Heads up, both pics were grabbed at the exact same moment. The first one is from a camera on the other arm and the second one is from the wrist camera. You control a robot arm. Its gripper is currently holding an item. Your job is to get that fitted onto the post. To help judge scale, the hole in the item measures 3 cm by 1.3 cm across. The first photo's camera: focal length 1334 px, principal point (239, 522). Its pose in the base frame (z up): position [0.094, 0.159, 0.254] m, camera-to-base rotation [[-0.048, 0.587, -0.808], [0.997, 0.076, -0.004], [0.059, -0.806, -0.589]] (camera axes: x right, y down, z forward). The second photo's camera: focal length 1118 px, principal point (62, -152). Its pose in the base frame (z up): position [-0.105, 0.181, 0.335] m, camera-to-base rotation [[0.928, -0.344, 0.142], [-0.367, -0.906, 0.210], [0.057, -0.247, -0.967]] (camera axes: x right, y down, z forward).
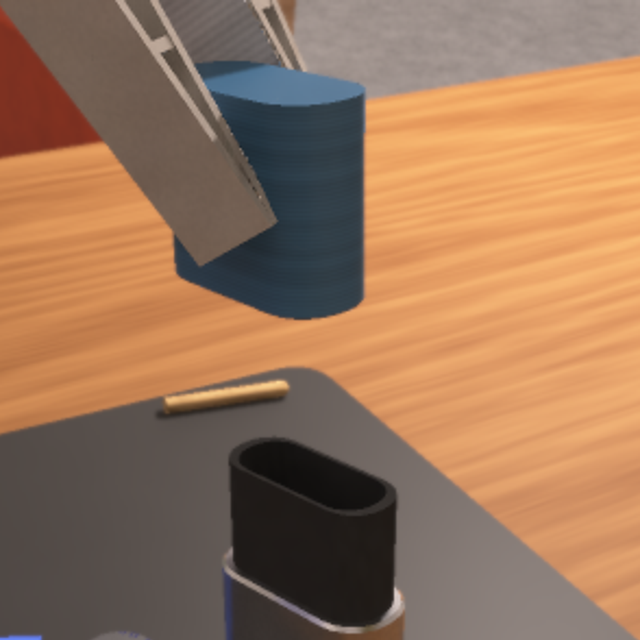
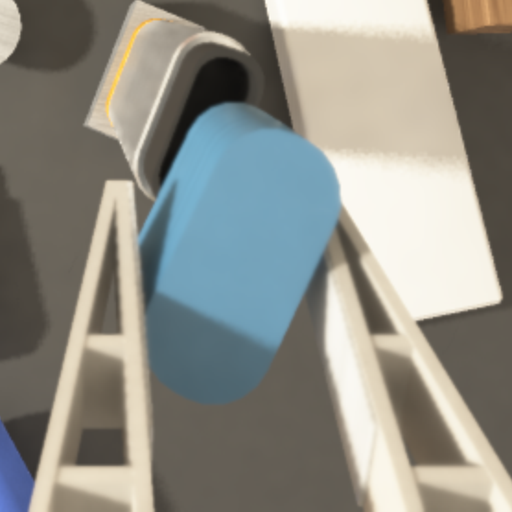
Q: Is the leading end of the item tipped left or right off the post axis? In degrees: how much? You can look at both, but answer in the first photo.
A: 1° right

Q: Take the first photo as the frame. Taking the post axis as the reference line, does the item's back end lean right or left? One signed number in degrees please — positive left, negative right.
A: 1

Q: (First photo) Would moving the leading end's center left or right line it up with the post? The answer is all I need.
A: right

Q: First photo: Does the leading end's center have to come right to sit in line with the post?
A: yes

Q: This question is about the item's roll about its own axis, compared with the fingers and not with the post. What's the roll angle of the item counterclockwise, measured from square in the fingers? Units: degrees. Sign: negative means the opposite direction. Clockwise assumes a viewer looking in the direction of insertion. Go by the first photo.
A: -27

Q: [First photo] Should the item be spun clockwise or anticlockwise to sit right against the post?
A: anticlockwise

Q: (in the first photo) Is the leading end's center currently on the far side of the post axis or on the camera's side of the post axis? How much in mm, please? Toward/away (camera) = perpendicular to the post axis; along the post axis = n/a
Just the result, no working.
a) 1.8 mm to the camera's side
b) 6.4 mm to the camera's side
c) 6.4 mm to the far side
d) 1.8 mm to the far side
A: c

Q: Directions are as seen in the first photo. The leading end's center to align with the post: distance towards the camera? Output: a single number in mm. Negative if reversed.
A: 6.4

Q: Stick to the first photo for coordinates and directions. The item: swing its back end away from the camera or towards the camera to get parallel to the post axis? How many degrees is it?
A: 1° towards

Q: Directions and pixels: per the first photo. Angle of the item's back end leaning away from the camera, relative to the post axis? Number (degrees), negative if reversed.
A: 1
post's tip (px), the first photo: (310, 474)
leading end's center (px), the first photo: (266, 283)
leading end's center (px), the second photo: (210, 214)
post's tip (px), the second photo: (208, 132)
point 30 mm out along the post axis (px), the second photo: (237, 159)
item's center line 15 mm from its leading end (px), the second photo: (225, 239)
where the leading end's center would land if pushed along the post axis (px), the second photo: (187, 181)
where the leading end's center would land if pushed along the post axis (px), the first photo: (270, 454)

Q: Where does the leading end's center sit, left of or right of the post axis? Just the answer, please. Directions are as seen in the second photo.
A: left
